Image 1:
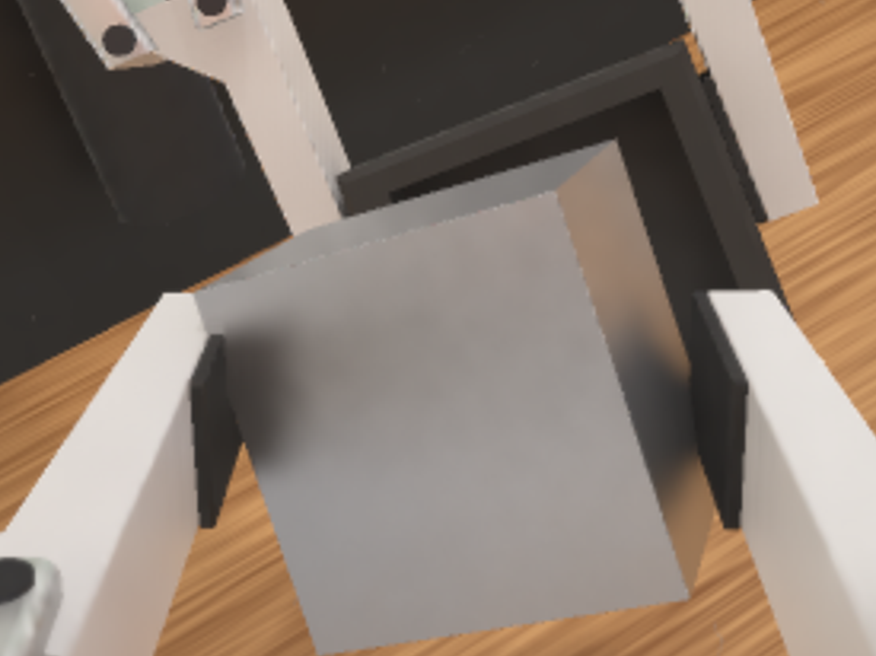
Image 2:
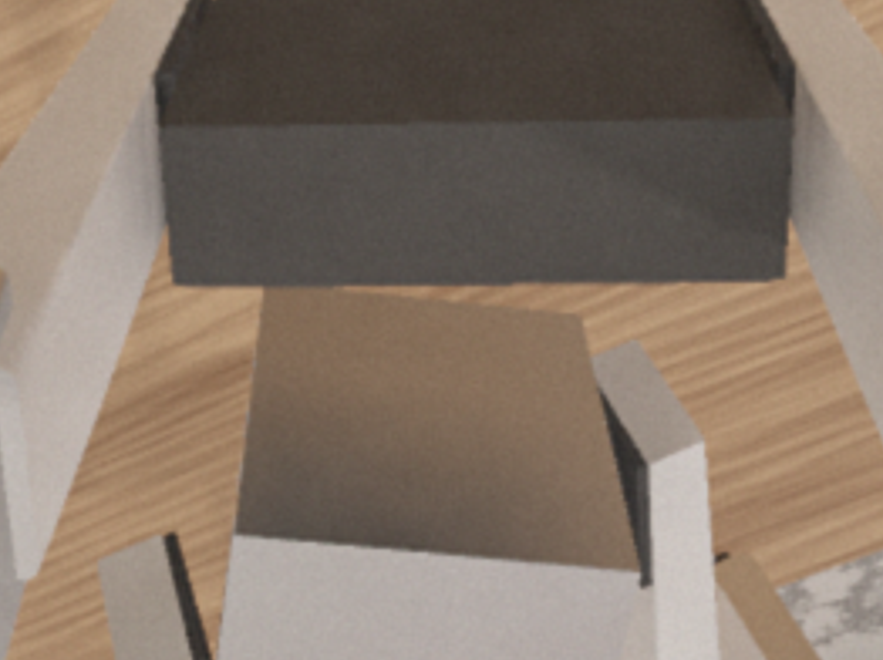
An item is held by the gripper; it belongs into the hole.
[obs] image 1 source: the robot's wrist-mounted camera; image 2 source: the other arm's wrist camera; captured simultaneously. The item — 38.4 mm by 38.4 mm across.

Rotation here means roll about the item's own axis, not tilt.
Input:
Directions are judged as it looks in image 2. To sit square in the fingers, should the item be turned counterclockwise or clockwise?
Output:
counterclockwise
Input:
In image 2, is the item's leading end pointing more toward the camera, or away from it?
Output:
toward
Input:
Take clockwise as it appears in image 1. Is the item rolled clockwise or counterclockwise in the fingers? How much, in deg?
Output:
19° counterclockwise
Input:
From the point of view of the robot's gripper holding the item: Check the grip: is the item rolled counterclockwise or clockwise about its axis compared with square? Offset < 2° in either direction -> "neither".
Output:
counterclockwise
